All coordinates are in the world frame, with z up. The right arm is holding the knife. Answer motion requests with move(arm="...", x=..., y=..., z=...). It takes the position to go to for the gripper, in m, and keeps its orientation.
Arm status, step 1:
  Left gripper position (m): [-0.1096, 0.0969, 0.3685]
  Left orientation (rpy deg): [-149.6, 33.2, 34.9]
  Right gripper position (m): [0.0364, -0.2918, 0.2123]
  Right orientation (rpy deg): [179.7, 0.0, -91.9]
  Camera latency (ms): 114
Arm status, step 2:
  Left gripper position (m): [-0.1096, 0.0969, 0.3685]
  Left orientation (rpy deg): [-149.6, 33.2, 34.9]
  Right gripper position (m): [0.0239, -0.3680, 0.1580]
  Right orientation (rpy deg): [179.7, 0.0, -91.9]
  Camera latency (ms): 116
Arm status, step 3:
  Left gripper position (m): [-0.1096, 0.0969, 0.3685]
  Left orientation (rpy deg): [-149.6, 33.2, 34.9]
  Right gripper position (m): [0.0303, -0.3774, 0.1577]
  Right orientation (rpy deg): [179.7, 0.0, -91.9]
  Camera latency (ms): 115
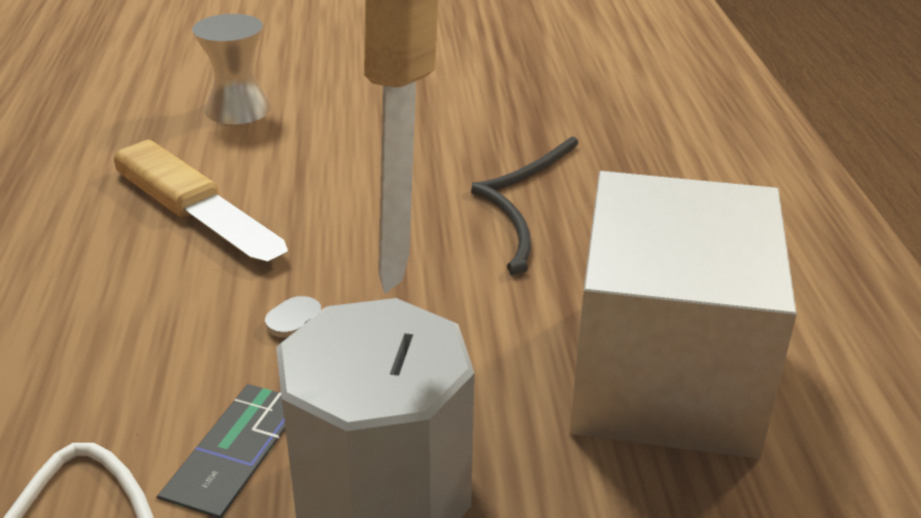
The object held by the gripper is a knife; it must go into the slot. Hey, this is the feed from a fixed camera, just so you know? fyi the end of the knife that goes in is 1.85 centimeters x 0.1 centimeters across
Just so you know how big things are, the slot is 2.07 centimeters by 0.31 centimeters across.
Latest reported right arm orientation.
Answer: [179.7, 0.0, -91.9]
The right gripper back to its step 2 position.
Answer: move(arm="right", x=0.0239, y=-0.3680, z=0.1580)
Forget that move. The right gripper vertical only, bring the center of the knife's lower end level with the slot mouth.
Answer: move(arm="right", x=0.0303, y=-0.3774, z=0.1310)
